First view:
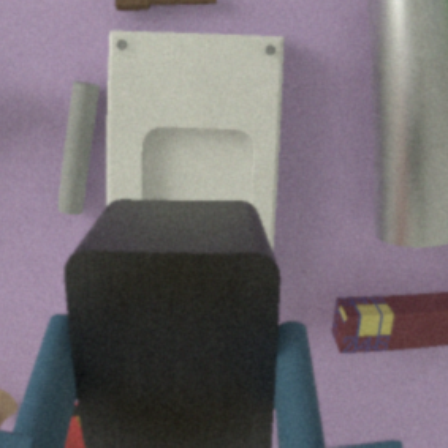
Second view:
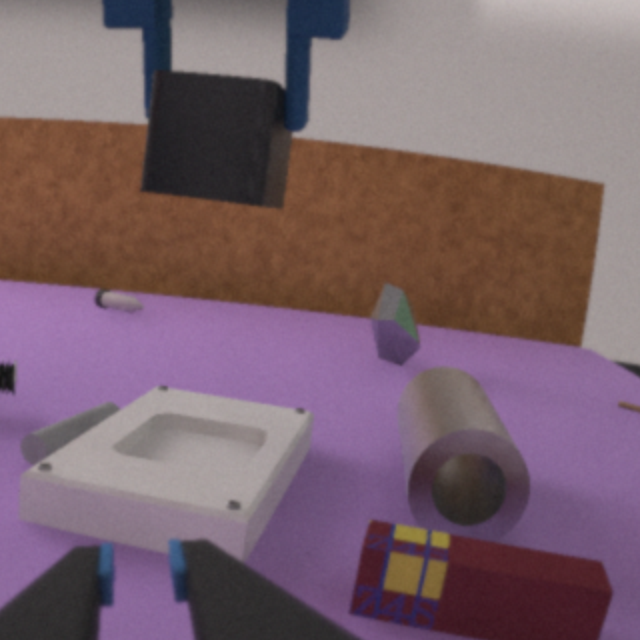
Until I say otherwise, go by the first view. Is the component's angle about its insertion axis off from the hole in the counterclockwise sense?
Yes.
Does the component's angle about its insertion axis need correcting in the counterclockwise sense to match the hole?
No.
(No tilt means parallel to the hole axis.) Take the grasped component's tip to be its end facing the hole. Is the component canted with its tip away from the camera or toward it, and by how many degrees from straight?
Tip away from the camera, 2°
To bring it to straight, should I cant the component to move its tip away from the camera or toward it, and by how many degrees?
Tip toward the camera, 2°
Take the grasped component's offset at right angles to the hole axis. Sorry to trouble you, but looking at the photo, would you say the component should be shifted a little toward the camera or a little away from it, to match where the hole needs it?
toward
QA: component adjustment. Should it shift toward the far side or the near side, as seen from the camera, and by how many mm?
Near side, 3.4 mm
